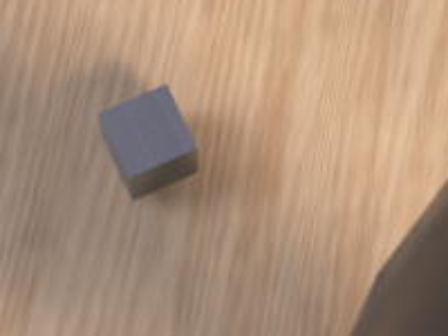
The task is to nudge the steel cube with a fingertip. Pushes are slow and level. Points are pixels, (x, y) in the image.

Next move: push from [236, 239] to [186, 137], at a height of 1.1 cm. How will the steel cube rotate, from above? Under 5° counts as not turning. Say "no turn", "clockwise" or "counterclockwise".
counterclockwise
